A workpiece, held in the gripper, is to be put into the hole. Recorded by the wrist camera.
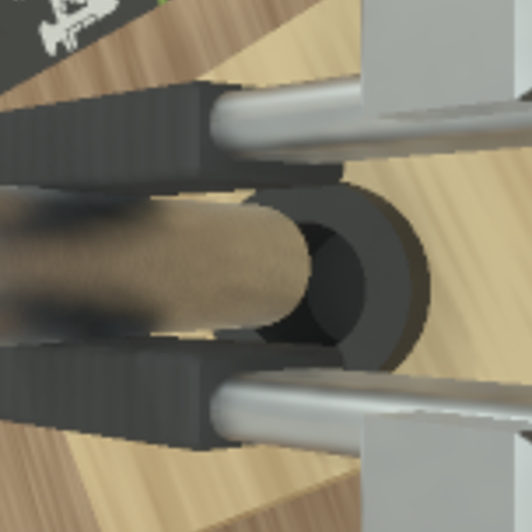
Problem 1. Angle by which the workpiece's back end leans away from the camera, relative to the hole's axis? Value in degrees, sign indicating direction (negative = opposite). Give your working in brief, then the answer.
If it were straight, the workpiece would be seen about 26° from end-on
It's seen about 26° from end-on
Its back end leans 26 - 26 = 0°
So: 0
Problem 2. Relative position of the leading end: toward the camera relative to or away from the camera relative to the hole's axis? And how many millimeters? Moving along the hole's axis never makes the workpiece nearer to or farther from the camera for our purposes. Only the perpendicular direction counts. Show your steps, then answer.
Leading end at (259, 265), hole at (301, 288)
Gap along the axis ≈ 19.8 mm
Pushed straight in, it lands at (334, 266)
Its miss has a component of 33.8 px toward the camera
Scale that way ≈ 8.01 px/mm
Offset = 33.8 / 8.01 = 4.2 mm
So: toward, 4.2 mm
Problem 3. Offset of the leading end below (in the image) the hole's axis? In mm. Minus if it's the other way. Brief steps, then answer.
Leading end at (259, 265), hole at (301, 288)
Gap along the axis ≈ 19.8 mm
Pushed straight in, it lands at (334, 266)
Its miss has a component of 21.4 px up in the image
Scale that way ≈ 8.45 px/mm
Offset = 21.4 / 8.45 = 2.5 mm
So: -2.5
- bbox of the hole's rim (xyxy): [240, 221, 366, 355]
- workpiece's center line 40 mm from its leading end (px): (38, 265)
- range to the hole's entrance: 16.3 cm
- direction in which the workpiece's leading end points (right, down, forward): [0.63, 0.00, 0.78]
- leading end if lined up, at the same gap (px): (223, 290)
